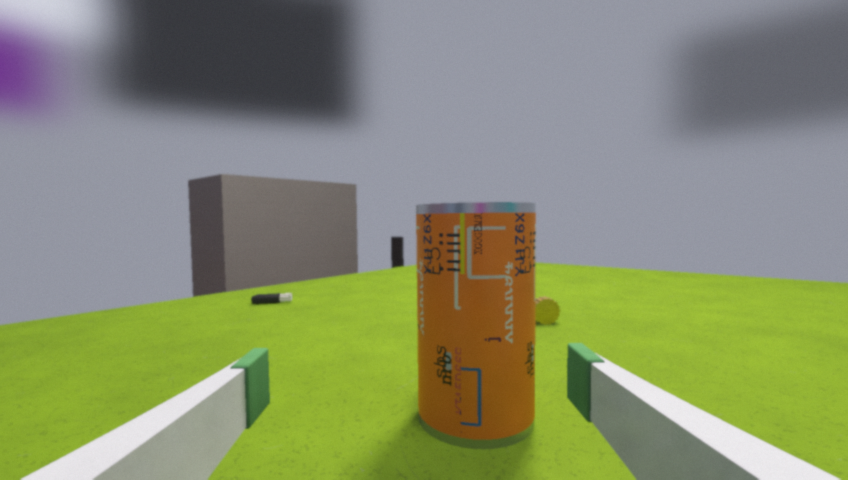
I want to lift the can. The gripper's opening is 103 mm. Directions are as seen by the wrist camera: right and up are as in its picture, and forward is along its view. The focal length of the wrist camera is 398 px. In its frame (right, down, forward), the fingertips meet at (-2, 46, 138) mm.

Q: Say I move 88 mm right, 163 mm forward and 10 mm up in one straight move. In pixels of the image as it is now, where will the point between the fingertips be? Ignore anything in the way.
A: (537, 288)

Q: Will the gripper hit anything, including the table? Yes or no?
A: Yes
